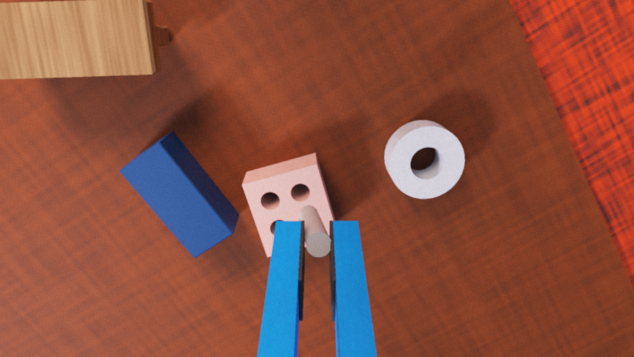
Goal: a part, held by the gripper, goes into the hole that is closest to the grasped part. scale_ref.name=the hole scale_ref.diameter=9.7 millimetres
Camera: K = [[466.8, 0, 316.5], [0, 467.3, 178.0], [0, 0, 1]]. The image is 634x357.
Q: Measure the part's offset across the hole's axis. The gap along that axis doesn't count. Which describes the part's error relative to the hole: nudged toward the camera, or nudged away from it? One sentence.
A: It's nudged toward the camera.

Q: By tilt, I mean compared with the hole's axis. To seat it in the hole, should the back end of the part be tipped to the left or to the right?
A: left

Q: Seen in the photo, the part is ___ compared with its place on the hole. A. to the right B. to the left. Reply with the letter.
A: A

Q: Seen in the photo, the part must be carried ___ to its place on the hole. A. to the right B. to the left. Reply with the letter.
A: B

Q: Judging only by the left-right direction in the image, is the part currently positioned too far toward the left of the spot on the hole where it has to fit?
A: No

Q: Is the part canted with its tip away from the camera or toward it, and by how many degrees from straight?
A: Tip away from the camera, 13°

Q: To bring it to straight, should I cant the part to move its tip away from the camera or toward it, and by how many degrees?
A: Tip toward the camera, 13°

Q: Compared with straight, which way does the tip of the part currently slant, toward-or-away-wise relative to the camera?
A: Away from the camera
